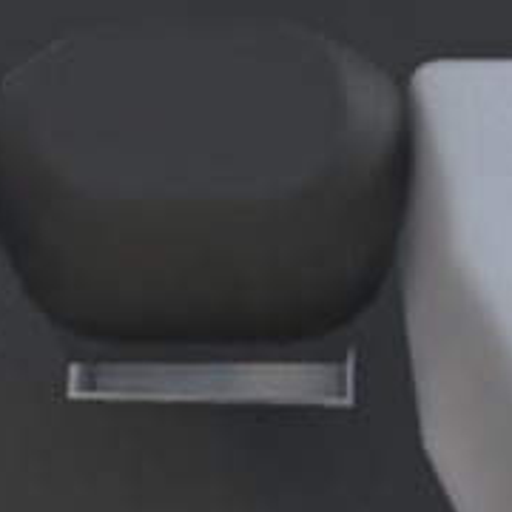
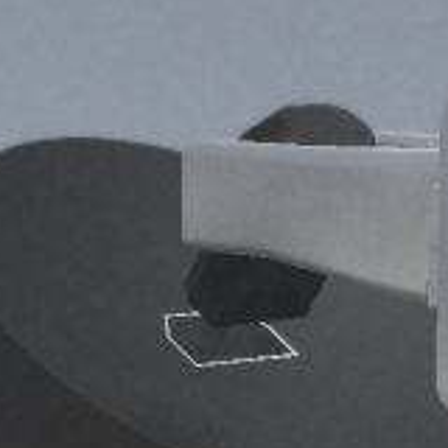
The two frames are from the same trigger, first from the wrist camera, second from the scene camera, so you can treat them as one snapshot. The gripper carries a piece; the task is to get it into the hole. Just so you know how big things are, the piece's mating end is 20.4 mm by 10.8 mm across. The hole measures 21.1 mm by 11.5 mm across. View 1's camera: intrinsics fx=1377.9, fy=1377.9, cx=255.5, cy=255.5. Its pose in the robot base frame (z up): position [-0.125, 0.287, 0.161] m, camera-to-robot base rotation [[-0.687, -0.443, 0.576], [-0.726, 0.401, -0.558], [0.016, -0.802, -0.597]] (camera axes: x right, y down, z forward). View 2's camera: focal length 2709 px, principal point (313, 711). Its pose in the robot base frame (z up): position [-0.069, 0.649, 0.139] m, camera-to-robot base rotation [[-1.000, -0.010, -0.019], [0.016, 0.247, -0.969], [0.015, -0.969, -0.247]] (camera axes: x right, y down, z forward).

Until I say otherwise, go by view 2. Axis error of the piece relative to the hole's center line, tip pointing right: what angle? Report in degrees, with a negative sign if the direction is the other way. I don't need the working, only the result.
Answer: -2

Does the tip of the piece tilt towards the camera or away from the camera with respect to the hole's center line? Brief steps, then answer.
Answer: Tip at (238, 301)
30 mm back along its center line: (320, 139)
If it were straight, that would be at (315, 133)
The difference has a component of 2.5 px towards the camera
At about 2.74 px/mm, that's 2.5 / 2.74 = 0.9 mm
Its rear end leans asin(0.9 / 30) = 2° that way, so its tip points away from the camera
Answer: away

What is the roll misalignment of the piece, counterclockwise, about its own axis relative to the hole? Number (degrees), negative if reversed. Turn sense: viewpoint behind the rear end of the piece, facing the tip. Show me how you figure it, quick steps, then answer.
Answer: Across its tip, its midline runs from (217, 279) to (259, 323)
Matched to the hole, that would run from (218, 279) to (259, 323)
So it's rolled about 1° counterclockwise
Answer: 1
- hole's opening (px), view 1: (213, 325)
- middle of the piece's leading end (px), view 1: (209, 294)
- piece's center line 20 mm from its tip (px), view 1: (199, 195)
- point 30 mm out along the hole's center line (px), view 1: (200, 158)
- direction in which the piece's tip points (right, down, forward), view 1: [0.00, 0.33, 0.94]
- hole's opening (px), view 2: (223, 336)
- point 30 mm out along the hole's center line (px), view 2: (299, 172)
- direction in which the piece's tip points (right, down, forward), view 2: [-0.42, 0.70, 0.58]
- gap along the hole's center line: 6.5 mm
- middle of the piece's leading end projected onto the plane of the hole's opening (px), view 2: (222, 336)
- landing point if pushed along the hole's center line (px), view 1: (212, 323)

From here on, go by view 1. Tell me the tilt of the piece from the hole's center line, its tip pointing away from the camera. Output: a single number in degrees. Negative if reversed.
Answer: 3
